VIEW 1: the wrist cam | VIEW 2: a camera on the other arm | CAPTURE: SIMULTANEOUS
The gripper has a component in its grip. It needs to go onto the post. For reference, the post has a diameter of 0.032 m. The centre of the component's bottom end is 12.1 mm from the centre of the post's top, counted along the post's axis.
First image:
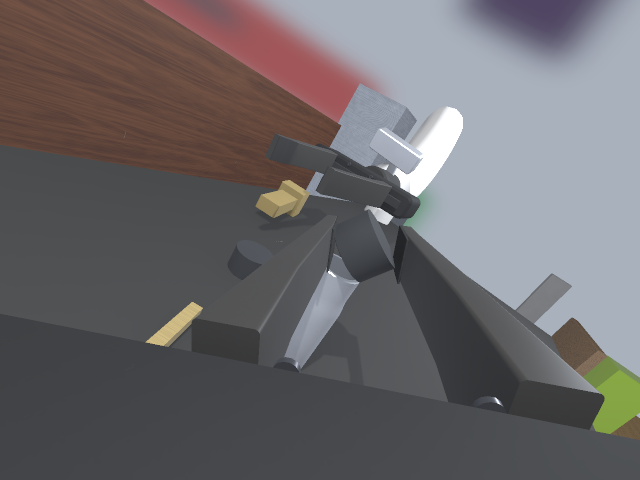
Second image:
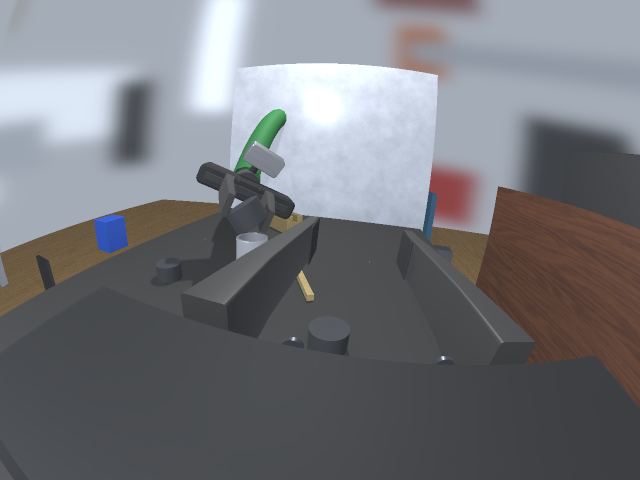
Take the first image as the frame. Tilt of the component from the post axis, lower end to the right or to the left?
left

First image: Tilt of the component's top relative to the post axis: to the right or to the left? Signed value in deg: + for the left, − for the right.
-31

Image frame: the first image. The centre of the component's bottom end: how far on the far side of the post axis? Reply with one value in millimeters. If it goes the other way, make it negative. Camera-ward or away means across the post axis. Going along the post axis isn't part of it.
-5.3
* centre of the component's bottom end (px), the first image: [348, 253]
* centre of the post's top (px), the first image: [339, 266]
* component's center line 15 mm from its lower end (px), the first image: [371, 243]
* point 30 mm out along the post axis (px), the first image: [365, 226]
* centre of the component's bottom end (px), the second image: [252, 223]
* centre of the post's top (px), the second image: [252, 236]
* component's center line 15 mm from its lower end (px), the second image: [244, 211]
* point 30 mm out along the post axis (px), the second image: [252, 207]
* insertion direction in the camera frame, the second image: [-0.07, 0.95, 0.30]
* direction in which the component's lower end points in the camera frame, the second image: [0.44, 0.81, 0.38]
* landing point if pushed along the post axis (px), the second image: [252, 235]
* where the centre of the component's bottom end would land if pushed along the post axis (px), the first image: [337, 269]

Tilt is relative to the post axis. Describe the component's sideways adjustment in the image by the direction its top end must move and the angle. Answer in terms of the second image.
Right, 31°

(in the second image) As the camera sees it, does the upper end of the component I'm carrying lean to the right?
No
